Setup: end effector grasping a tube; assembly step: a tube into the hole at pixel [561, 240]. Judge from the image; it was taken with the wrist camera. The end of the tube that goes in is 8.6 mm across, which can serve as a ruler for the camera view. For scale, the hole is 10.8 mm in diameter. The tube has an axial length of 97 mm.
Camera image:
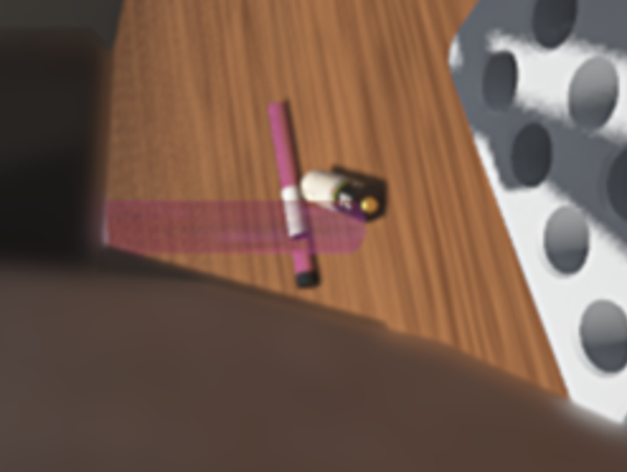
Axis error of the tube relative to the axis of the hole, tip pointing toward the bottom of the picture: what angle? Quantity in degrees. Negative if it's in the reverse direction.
1
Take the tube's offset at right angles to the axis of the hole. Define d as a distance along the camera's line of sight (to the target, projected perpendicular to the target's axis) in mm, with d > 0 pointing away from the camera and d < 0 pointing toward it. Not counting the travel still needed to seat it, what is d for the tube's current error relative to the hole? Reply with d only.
6.5
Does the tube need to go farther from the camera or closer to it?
Closer to the camera, by 6.5 mm.
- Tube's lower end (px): (354, 226)
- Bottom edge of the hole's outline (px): (562, 274)
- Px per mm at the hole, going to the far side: 4.5
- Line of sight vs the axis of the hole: 55 degrees
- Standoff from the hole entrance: 28.9 mm
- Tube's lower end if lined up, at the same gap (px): (373, 242)
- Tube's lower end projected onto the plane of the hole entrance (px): (533, 224)
